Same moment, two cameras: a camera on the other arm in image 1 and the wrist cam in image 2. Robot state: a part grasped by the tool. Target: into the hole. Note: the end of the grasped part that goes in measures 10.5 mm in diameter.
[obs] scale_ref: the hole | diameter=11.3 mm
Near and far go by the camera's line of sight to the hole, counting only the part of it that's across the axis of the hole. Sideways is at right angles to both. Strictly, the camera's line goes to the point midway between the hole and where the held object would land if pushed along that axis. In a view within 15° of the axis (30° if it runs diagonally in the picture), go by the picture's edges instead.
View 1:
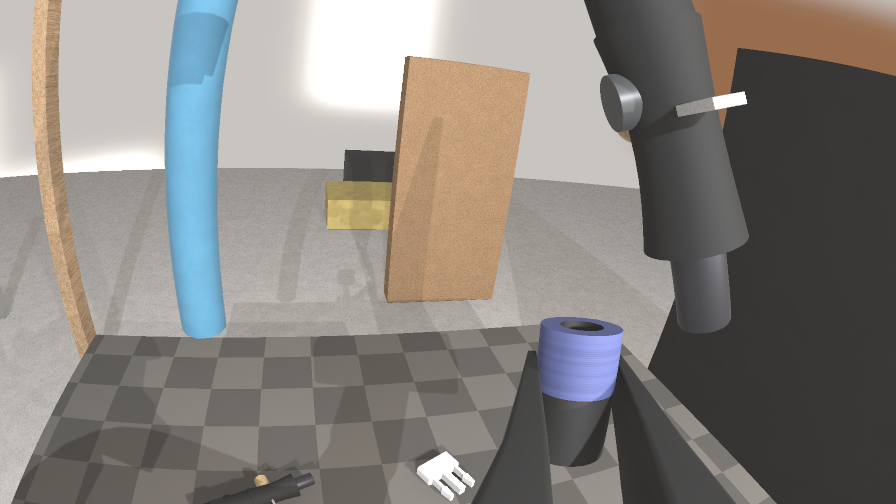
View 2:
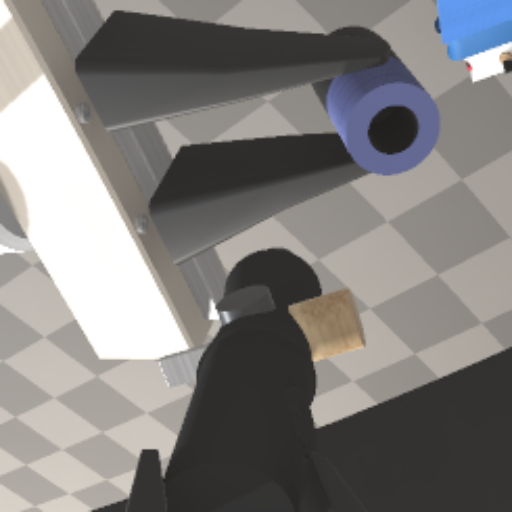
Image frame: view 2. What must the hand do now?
Swing the part's tail end 6.4° right and 19.3° farther from the camera, pivoting on its tip. Shift the part 34.9 mm right and 12.8 mm closer to the camera. Then slide it straight in.
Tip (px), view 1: (704, 321)
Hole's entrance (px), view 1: (582, 325)
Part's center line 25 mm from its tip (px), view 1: (687, 187)
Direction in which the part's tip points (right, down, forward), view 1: [0.27, 0.95, 0.18]
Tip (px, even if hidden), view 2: (277, 270)
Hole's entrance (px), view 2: (393, 130)
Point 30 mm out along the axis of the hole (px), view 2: (441, 202)
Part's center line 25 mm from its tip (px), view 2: (269, 315)
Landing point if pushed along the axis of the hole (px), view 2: (270, 246)
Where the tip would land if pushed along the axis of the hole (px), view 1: (696, 367)
